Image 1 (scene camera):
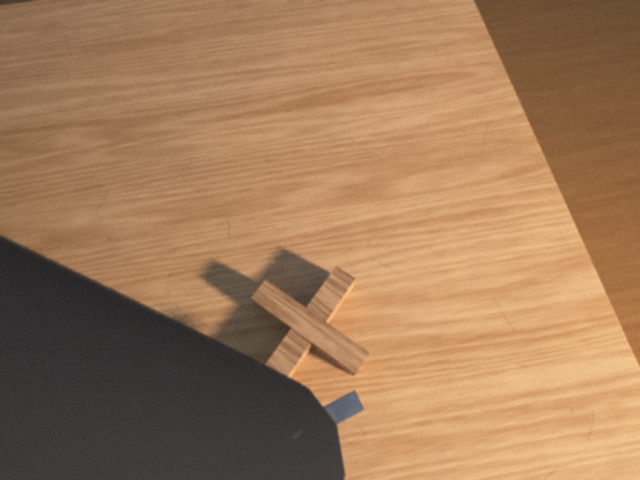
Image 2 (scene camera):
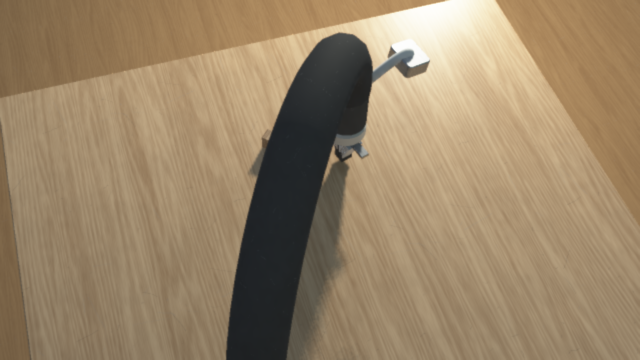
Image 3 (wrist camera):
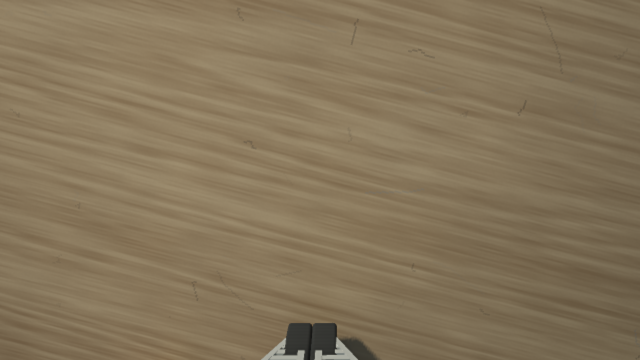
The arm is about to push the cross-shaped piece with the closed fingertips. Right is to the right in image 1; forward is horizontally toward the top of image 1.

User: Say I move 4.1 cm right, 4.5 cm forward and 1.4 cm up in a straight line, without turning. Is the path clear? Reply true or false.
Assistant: false
